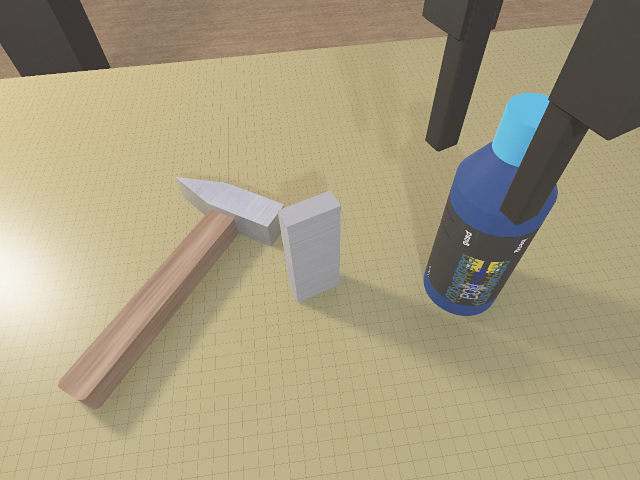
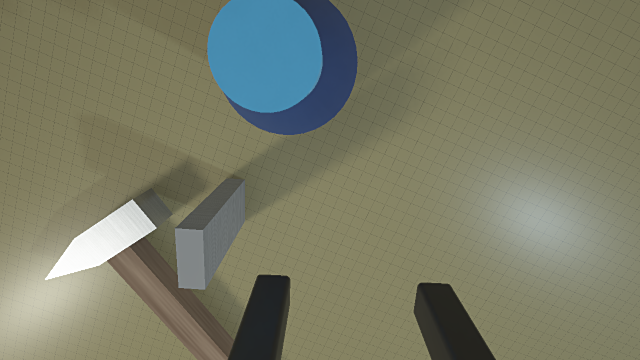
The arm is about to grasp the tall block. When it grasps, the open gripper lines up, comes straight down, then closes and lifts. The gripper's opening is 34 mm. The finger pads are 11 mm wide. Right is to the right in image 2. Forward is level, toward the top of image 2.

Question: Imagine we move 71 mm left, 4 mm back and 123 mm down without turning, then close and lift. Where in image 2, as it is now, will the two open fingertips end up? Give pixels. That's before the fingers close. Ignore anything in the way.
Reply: [200, 177] and [253, 179]

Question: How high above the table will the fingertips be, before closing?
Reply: 39 mm

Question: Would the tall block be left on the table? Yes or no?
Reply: Yes

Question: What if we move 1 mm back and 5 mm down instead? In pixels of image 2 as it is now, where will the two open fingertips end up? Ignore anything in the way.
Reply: [292, 283] and [409, 289]

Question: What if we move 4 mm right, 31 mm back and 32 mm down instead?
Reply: [309, 309] and [396, 313]

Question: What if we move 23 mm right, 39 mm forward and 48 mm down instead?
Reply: [362, 126] and [452, 131]

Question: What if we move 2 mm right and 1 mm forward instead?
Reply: [298, 287] and [423, 294]

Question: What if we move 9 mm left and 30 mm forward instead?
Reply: [251, 188] and [389, 194]

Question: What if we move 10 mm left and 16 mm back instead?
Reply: [257, 337] and [375, 343]

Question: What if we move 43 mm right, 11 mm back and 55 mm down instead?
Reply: [401, 237] and [479, 241]
